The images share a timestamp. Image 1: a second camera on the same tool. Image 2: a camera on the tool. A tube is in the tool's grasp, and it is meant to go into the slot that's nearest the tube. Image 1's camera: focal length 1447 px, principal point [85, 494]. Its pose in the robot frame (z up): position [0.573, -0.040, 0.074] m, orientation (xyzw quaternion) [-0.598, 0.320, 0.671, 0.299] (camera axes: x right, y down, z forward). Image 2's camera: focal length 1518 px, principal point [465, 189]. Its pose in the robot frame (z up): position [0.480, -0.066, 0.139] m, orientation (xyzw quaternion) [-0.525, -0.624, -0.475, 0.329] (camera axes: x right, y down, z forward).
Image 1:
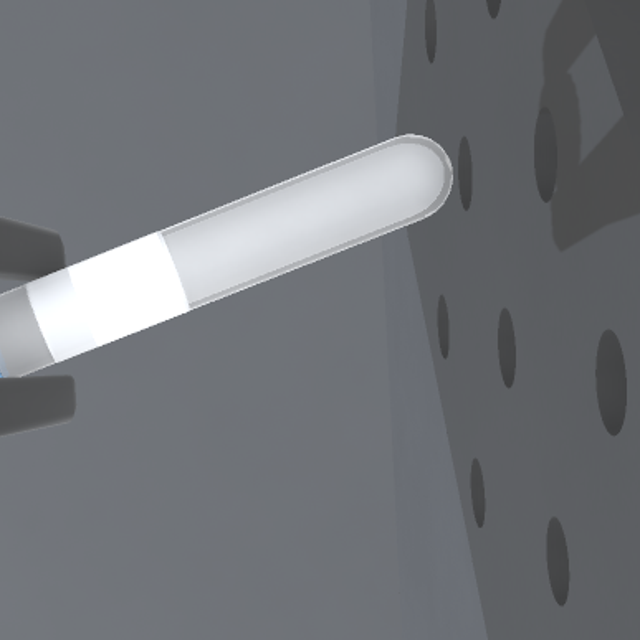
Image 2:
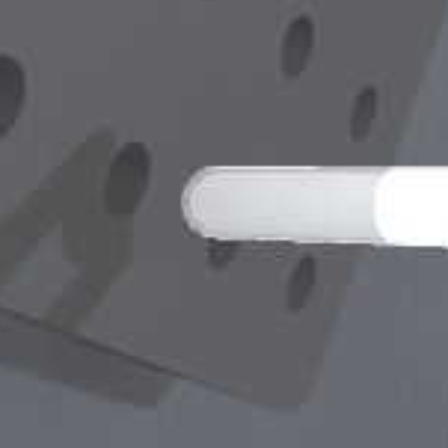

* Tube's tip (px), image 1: [448, 162]
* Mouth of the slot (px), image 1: [545, 154]
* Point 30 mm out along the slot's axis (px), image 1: [250, 180]
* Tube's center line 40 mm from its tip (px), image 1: [84, 306]
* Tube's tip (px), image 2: [191, 201]
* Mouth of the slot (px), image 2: [128, 179]
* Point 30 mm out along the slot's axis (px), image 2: [338, 241]
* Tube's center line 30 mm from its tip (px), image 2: [396, 206]
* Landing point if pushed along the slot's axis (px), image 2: [124, 182]
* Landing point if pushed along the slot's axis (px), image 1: [546, 153]
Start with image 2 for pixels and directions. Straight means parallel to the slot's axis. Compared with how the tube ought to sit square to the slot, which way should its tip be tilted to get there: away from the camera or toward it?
Toward it
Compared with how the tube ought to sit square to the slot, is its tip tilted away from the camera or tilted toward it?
Away from the camera
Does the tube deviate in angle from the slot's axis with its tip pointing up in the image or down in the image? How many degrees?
Down, 11.7 deg
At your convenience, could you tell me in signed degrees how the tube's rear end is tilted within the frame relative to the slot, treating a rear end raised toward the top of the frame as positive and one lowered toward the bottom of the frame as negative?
+11.7°
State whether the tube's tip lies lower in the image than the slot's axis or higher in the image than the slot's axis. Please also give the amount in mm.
0 mm
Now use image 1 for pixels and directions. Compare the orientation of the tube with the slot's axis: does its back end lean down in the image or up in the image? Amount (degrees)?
Down, 16.6 deg
